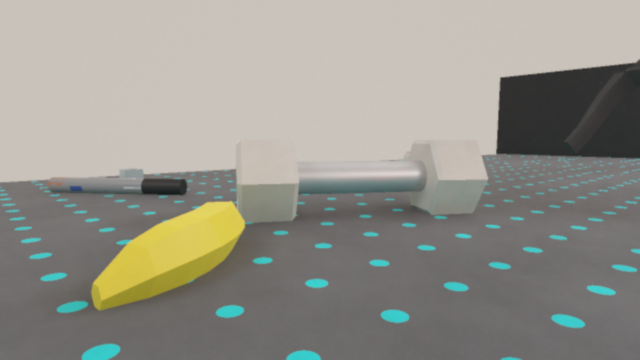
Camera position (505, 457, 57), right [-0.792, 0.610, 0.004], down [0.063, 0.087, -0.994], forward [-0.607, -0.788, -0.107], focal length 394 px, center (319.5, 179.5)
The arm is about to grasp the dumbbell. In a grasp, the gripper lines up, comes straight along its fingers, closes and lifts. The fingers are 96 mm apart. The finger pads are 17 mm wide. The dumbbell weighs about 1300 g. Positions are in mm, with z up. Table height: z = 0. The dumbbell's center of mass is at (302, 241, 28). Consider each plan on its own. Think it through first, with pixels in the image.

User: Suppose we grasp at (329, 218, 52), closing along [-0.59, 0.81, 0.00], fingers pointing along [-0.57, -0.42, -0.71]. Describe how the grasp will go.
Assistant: Open fingertips: (252, 143) and (374, 144)
Their height above the table: 52 mm
Way in: clear.
The fingers overlap it by 13 mm from their tips.
They only catch its edge, so the first finger pushes it aside.
Answer: A finger catches its edge, and pushes it aside.

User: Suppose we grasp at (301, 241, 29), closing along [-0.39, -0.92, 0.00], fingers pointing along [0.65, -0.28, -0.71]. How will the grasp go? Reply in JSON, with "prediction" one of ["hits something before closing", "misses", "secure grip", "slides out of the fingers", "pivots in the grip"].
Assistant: Open fingertips: (340, 170) and (385, 182)
Their height above the table: 29 mm
Way in: clear.
The fingers overlap it by 23 mm from their tips.
Width at the pads: 24 mm
Once gripped, the pads press on it head-on.
Weight: about 1300 g
Center of mass: (358, 177)
The pads can hold that.
Answer: {"prediction": "secure grip"}

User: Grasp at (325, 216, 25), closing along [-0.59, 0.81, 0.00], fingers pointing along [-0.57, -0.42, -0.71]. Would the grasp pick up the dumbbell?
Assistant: Open fingertips: (256, 178) and (375, 182)
Their height above the table: 25 mm
Way in: a finger hits the dumbbell at (236, 143).
Answer: No

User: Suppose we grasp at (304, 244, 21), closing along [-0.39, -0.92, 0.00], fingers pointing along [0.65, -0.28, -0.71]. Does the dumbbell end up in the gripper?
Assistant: Open fingertips: (339, 179) and (385, 195)
Their height above the table: 21 mm
Way in: clear.
The fingers overlap it by 34 mm from their tips.
Width at the pads: 24 mm
Once gripped, the pads press on it head-on.
Weight: about 1300 g
Center of mass: (358, 177)
The pads can hold that.
Answer: Yes.

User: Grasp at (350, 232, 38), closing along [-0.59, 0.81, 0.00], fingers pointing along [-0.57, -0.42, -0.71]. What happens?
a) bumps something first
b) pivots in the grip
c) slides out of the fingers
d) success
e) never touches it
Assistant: Open fingertips: (236, 164) and (367, 167)
Their height above the table: 38 mm
Way in: a finger hits the dumbbell at (236, 148).
Answer: a
